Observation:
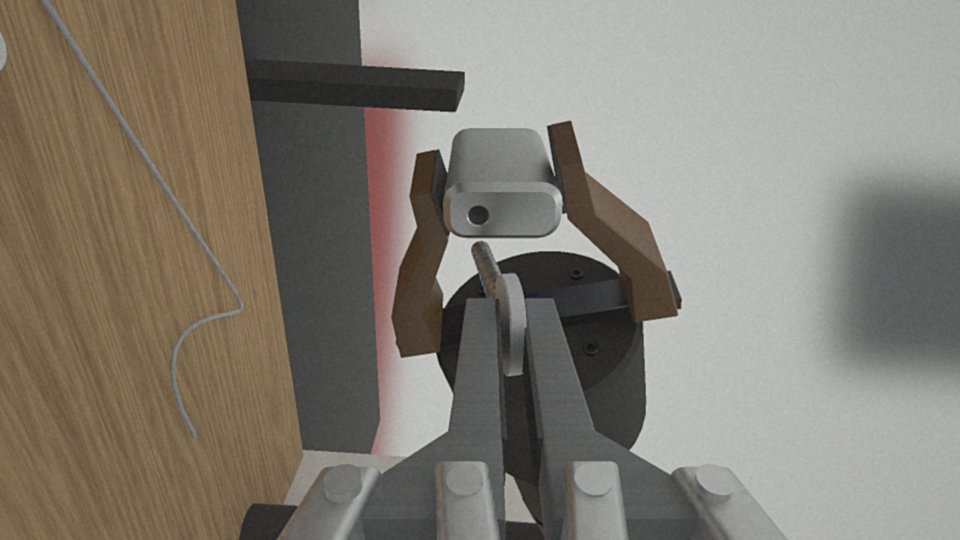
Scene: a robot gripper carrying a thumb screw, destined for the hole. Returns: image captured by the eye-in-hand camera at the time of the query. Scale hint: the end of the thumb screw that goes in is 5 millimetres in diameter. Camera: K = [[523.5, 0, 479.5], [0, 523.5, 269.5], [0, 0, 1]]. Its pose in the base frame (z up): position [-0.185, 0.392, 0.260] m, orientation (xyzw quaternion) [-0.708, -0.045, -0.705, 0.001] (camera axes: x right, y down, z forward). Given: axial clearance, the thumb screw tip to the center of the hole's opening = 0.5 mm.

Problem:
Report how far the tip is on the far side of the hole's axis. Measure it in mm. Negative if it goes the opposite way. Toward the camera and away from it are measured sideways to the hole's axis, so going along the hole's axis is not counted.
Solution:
9.0
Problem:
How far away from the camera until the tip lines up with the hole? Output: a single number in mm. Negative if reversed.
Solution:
-9.0
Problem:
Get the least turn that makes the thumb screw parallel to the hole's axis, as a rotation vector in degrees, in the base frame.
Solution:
[6, -8, 2]
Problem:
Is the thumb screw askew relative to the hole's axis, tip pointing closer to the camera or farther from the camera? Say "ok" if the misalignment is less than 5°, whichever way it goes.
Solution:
ok
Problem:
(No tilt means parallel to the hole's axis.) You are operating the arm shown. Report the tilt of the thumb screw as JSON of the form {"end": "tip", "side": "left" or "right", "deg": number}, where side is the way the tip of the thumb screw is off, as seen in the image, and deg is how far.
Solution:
{"end": "tip", "side": "left", "deg": 10}
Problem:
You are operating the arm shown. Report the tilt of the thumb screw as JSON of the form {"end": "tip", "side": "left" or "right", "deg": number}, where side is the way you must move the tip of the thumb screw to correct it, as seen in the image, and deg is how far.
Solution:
{"end": "tip", "side": "right", "deg": 10}
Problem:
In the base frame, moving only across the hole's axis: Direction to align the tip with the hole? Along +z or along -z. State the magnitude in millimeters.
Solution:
0.9 mm -z
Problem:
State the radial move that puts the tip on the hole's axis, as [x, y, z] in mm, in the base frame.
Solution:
[-5.1, 7.3, -0.9]
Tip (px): (480, 248)
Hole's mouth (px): (478, 215)
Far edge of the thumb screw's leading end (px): (480, 257)
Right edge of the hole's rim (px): (489, 215)
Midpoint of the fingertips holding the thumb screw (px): (509, 320)
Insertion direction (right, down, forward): [0.00, -0.51, 0.86]
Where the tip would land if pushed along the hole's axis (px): (480, 247)
